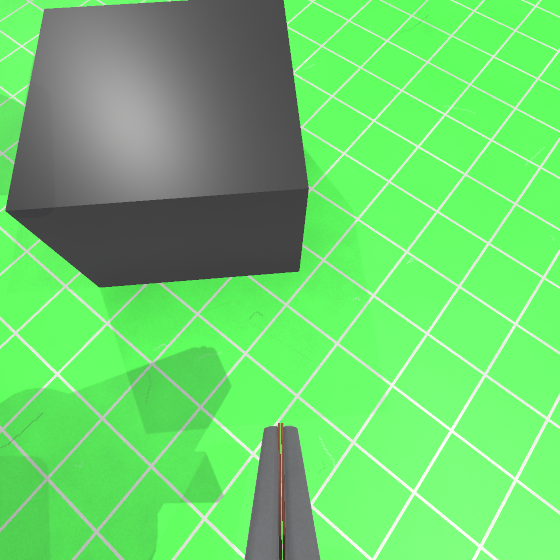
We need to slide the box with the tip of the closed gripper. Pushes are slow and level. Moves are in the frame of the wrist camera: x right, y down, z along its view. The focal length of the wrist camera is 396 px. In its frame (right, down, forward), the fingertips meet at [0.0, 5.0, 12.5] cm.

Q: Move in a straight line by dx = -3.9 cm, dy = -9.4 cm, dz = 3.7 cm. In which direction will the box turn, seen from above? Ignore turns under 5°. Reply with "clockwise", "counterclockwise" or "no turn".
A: no turn

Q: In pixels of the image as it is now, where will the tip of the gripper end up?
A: [186, 171]

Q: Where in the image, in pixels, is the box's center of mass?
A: [183, 152]
